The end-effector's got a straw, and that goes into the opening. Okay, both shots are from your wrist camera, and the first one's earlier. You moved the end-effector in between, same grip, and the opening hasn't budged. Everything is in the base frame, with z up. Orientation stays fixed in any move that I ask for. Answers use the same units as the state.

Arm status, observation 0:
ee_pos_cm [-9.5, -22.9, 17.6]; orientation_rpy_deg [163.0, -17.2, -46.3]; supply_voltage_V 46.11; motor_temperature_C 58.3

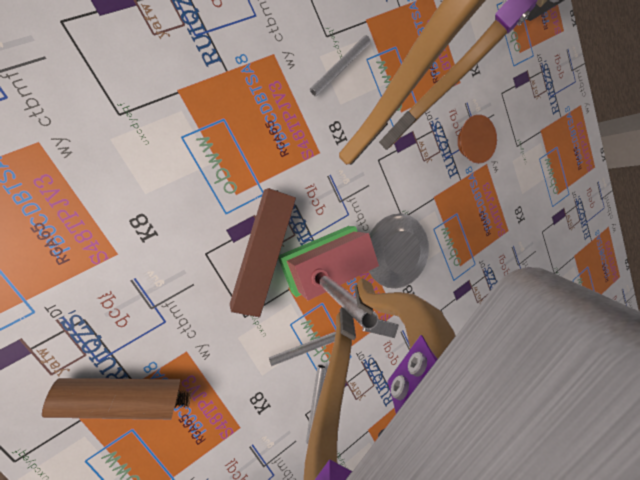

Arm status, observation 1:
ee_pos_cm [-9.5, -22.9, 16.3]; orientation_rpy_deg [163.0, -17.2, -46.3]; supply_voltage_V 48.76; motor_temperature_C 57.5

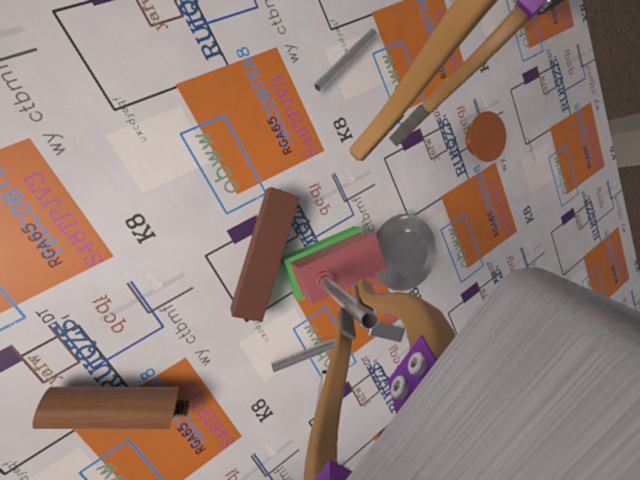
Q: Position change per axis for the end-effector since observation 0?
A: [0.0, 0.0, -1.3]

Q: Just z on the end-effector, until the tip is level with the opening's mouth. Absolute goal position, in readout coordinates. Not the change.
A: [-9.5, -22.9, 14.5]
